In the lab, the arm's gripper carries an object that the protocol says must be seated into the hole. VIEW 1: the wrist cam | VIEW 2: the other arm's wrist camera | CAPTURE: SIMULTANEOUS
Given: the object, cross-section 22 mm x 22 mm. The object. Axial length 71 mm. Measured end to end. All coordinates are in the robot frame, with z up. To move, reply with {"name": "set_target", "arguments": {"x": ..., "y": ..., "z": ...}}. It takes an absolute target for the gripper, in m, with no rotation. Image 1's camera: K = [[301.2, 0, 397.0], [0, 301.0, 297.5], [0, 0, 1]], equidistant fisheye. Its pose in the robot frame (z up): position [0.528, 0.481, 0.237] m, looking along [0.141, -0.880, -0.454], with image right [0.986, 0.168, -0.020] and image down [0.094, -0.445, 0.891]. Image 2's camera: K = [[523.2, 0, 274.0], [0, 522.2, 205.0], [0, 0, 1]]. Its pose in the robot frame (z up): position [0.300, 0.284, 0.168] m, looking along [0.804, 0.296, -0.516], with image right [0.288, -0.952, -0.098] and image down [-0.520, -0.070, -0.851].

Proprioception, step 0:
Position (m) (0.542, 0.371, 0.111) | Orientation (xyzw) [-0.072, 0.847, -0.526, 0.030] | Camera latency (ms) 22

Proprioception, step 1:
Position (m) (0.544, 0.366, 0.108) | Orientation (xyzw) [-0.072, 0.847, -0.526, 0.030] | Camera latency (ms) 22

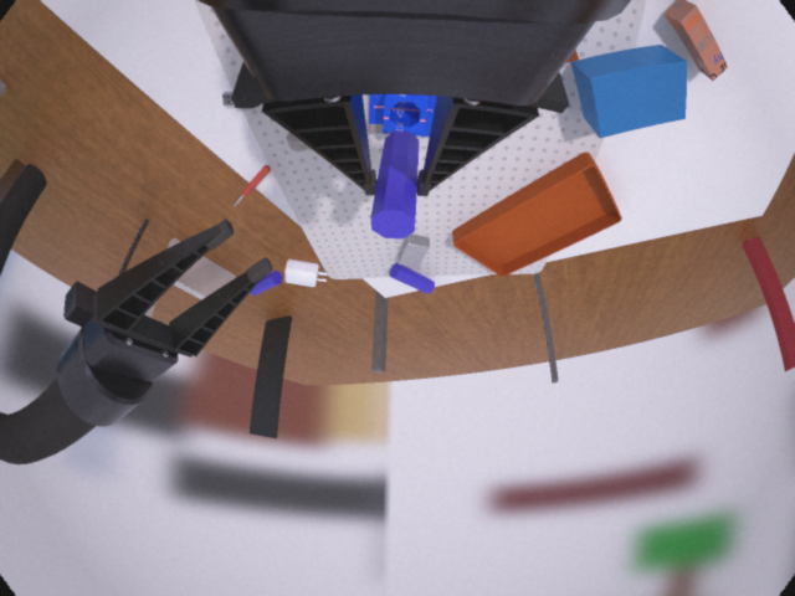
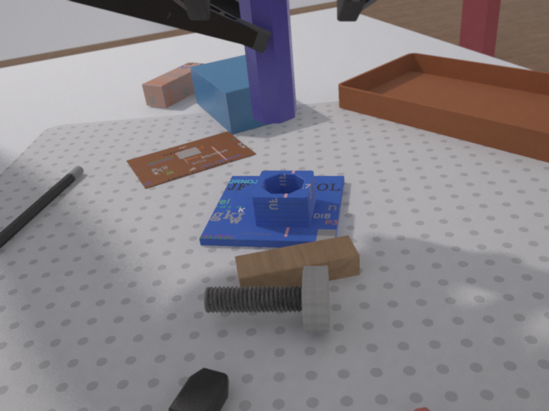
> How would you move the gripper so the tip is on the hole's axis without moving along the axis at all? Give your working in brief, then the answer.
Now at (0.544, 0.366, 0.108)
Move by (0.002, 0.000, 0.000)
x: 0.544 + 0.002 = 0.546
y: 0.366 + 0.000 = 0.366
z: 0.108 + 0.000 = 0.108
Final answer: {"name": "set_target", "arguments": {"x": 0.546, "y": 0.366, "z": 0.108}}
